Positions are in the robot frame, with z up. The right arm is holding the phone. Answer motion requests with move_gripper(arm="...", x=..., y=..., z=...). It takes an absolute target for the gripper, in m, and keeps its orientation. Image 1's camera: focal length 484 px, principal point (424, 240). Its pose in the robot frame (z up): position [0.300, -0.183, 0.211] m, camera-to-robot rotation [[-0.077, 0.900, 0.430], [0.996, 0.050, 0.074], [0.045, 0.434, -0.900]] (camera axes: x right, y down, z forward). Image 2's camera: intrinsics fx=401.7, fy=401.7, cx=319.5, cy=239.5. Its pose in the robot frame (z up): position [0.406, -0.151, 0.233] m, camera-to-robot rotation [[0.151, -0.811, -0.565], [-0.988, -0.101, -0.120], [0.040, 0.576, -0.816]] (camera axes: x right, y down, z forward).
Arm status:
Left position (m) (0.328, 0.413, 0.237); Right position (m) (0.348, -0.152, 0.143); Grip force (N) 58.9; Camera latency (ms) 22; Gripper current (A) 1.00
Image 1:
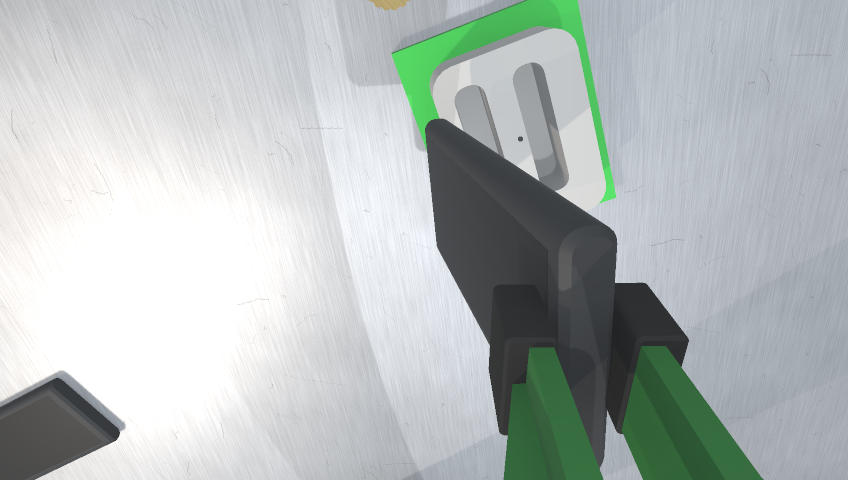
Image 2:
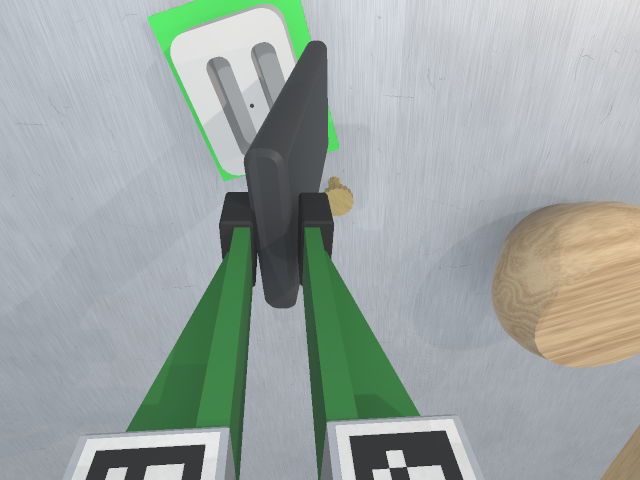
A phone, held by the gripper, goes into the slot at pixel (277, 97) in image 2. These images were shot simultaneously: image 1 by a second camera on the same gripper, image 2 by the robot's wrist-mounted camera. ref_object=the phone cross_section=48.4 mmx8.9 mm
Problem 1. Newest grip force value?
58.9 N

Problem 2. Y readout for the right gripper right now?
-0.152 m

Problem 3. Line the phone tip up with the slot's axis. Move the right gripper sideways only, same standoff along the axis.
move_gripper(arm="right", x=0.340, y=-0.134, z=0.143)
